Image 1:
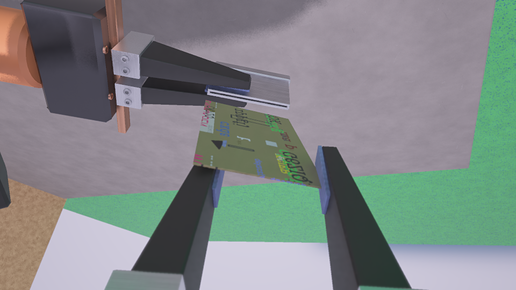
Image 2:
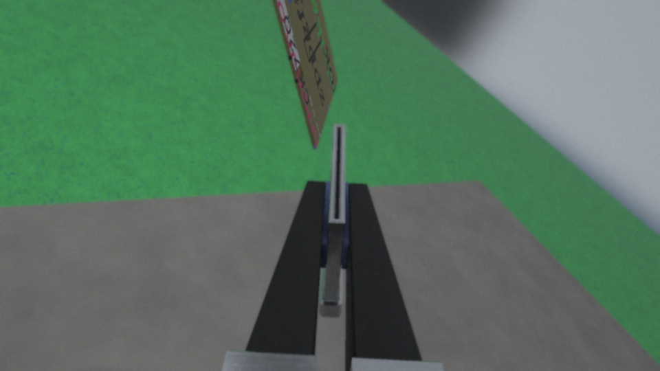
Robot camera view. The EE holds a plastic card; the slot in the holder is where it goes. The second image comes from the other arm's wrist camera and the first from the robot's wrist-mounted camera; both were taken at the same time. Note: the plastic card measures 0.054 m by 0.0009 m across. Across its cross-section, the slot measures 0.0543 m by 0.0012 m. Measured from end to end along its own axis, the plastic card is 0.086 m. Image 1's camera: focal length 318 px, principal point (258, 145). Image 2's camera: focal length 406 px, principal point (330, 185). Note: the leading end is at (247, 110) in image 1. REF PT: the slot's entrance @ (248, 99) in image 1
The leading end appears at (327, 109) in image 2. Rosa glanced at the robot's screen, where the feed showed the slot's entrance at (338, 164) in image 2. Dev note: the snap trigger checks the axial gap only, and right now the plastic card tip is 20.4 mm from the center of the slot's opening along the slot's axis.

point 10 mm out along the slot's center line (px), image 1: (247, 107)
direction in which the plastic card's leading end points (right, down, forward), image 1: [-0.10, -0.40, 0.91]

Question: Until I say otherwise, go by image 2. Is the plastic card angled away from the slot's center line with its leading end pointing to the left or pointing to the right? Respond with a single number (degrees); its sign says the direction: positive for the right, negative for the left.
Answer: 16

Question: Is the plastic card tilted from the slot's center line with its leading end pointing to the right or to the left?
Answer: right
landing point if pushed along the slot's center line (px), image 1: (250, 94)
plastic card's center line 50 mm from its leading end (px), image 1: (254, 140)
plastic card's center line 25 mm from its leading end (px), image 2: (307, 26)

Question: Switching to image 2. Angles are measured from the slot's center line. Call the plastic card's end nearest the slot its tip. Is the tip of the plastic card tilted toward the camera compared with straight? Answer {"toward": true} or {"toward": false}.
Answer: {"toward": true}

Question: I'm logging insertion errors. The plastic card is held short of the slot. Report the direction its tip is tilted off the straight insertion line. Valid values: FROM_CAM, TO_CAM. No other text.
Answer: TO_CAM

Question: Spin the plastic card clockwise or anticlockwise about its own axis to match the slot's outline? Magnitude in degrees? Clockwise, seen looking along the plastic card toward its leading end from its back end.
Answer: anticlockwise, 5°
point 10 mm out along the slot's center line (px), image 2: (340, 139)
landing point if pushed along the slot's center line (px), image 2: (325, 163)

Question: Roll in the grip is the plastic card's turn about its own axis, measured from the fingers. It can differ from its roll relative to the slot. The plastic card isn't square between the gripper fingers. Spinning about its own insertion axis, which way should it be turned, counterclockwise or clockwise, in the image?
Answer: counterclockwise

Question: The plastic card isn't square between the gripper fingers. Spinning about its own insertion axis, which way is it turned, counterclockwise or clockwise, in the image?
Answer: clockwise

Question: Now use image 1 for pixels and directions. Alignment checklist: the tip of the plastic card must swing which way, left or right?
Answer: right

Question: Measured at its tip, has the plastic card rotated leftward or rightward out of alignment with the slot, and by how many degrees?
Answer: Leftward, 6°
